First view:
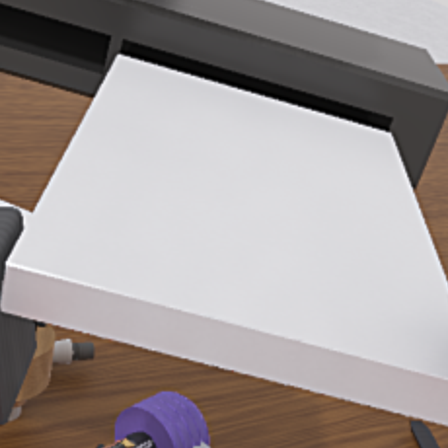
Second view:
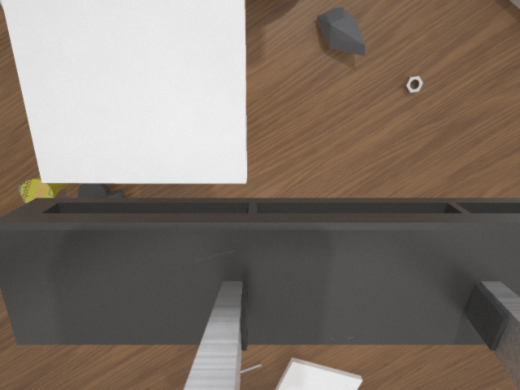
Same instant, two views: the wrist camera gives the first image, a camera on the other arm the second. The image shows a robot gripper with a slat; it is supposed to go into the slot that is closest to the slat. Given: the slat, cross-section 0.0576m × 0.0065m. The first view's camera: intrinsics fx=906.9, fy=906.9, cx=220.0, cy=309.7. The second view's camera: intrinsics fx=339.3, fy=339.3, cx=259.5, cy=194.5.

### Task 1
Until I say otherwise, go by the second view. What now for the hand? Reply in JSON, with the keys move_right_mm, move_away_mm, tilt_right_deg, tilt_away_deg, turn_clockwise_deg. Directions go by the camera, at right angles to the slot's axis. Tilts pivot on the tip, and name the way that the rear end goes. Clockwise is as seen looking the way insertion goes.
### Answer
{"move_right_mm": -0.5, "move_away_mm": 0.2, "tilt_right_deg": 0, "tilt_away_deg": 0, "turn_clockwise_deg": 0}
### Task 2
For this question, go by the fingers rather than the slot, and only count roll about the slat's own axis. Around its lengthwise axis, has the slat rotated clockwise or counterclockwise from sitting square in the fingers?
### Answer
Clockwise
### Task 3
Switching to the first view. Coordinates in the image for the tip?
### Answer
(252, 109)
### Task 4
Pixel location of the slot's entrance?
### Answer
(254, 97)
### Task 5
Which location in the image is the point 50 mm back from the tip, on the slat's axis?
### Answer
(249, 207)
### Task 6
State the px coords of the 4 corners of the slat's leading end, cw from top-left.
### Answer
(118, 54), (390, 133), (379, 162), (111, 85)
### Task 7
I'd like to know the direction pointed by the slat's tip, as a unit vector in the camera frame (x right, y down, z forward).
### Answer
[0.04, -0.50, 0.87]
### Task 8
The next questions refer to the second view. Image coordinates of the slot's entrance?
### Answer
(149, 207)
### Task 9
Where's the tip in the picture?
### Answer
(147, 180)
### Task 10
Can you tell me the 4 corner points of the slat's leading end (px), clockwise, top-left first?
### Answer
(42, 183), (55, 177), (247, 177), (246, 183)
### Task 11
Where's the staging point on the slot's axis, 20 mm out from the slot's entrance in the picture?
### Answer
(141, 141)
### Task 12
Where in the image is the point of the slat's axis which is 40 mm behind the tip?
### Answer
(130, 28)
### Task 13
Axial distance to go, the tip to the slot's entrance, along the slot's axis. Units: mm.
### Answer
8.6 mm
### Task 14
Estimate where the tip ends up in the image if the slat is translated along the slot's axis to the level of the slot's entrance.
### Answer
(150, 207)
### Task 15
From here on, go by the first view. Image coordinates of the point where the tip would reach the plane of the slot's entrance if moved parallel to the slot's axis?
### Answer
(252, 97)
